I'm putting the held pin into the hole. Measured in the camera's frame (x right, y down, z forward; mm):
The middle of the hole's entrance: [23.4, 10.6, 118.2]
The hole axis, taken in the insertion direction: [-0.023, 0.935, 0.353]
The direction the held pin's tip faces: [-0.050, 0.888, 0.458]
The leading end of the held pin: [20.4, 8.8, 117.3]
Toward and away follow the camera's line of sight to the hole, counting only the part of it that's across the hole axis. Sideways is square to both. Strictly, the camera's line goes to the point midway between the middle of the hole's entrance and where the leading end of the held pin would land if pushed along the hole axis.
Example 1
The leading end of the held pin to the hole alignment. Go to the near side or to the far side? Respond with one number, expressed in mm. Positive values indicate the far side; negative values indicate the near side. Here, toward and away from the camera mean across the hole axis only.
0.8
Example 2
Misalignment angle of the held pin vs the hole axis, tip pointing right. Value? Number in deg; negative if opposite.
-3
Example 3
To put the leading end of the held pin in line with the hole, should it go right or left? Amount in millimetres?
Right, 2.9 mm
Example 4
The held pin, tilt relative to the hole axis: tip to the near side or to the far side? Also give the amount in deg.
Far side, 6 degrees
